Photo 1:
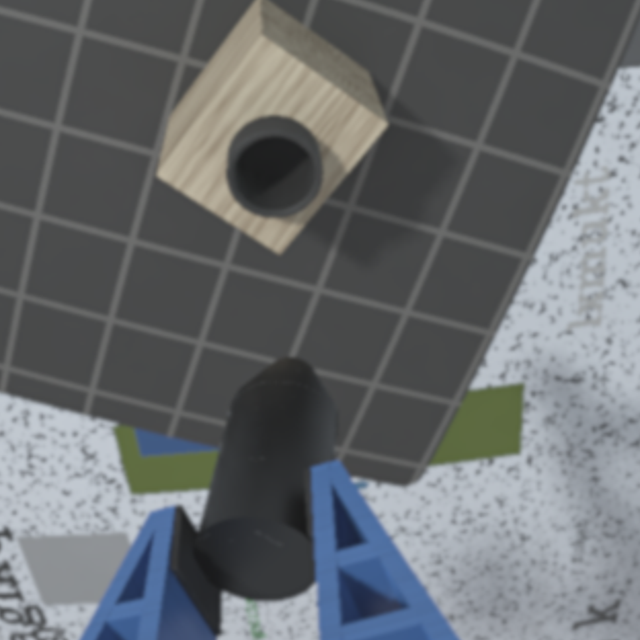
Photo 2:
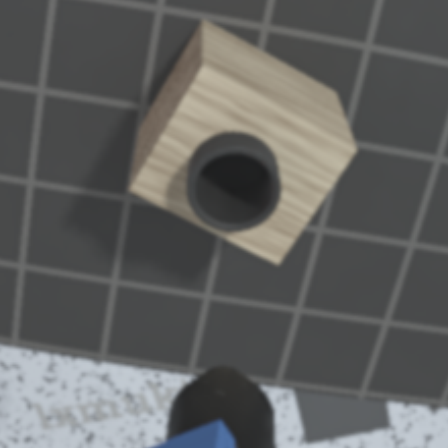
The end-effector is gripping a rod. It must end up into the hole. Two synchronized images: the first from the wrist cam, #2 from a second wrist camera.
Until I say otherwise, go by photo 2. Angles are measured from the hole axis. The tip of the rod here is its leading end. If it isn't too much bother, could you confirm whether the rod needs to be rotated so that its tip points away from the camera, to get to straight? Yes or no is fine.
No

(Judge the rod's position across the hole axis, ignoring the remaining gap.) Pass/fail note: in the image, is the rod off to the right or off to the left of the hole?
Off to the left

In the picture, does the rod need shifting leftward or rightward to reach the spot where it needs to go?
It needs shifting rightward.

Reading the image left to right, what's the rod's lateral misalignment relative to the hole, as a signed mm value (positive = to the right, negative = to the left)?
-5 mm

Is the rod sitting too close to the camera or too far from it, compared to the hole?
Too far
